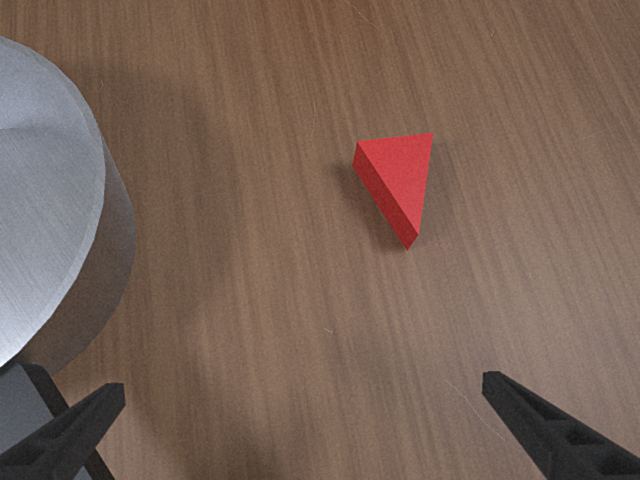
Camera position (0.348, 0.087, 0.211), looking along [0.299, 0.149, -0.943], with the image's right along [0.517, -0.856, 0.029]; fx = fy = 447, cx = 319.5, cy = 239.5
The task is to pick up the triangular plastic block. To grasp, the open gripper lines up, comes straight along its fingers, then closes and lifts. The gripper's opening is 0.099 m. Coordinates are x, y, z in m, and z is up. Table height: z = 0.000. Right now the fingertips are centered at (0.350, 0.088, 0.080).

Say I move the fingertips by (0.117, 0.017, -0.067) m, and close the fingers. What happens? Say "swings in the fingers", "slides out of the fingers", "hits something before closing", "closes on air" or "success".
success
